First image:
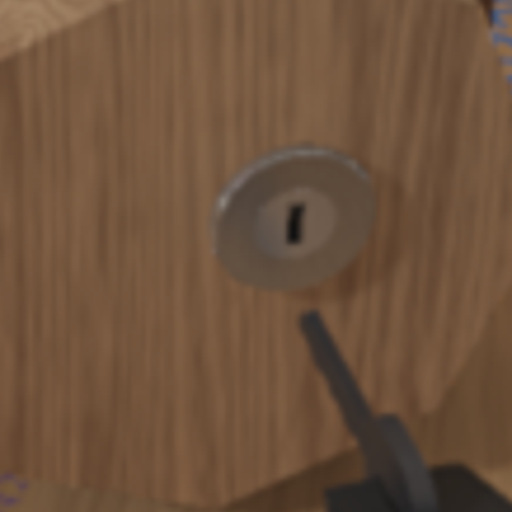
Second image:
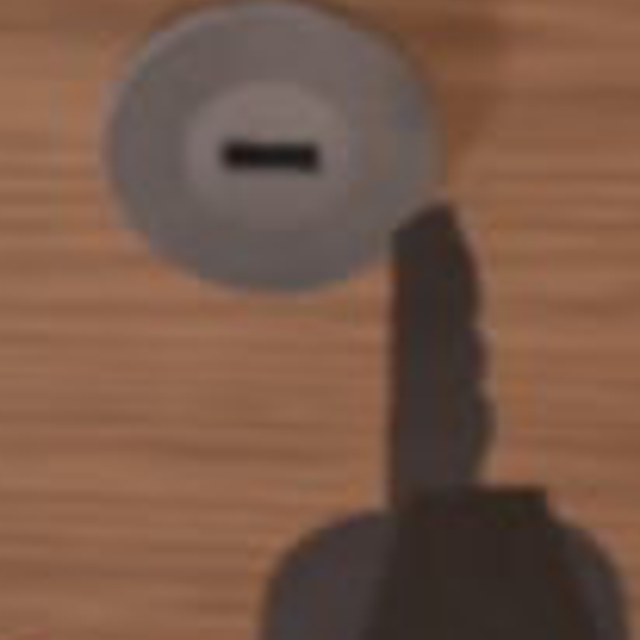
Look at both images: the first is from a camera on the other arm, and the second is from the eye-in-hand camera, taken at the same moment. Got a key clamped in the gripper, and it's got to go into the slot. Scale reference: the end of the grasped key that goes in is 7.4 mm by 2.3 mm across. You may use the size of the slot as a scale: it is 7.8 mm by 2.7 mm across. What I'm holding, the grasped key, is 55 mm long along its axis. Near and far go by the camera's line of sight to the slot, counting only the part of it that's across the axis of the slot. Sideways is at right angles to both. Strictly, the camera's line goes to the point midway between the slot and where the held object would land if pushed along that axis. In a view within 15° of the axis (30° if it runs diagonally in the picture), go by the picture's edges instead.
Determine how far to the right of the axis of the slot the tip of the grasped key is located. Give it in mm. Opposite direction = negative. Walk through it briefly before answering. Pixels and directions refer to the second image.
Tip at (441, 218), slot at (270, 156)
Gap along the axis ≈ 7.4 mm
Pushed straight in, it lands at (441, 163)
Its miss has a component of 170.9 px right
Scale that way ≈ 12.61 px/mm
Offset = 170.9 / 12.61 = 13.6 mm
Final answer: 13.6
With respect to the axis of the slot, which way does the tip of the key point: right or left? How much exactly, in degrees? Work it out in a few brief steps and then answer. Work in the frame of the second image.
Tip at (441, 218)
20 mm back along its center line: (442, 392)
If it were straight, that would be at (442, 392)
The difference has a component of 0.0 px right
At about 14.65 px/mm, that's 0.0 / 14.65 = 0.0 mm
Its tail end leans asin(0.0 / 20) = 0° that way
Final answer: 0°
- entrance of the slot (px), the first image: (295, 223)
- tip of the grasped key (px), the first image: (305, 318)
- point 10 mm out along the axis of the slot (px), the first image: (314, 258)
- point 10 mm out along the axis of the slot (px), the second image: (261, 231)
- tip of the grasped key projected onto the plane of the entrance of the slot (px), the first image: (291, 292)
